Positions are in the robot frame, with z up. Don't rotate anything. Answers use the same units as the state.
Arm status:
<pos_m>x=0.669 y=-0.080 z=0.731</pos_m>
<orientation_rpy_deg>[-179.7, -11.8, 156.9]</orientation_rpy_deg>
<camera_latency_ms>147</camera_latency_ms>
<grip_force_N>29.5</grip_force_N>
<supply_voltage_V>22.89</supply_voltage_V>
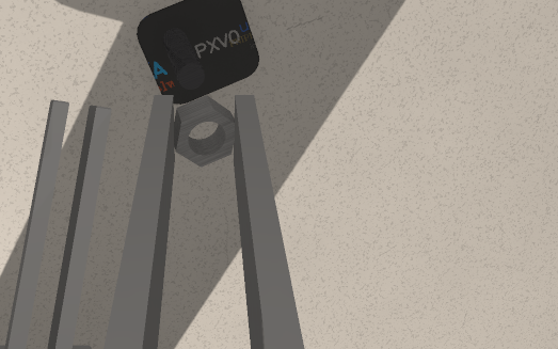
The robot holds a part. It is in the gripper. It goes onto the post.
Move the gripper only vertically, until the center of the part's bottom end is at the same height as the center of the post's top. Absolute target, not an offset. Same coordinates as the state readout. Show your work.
Now at x=0.669 y=-0.080 z=0.731
Move by x=0.000 y=0.000 z=-0.031
x: 0.669 + 0.000 = 0.669
y: -0.080 + 0.000 = -0.080
z: 0.731 - 0.031 = 0.700
Final answer: x=0.669 y=-0.080 z=0.700
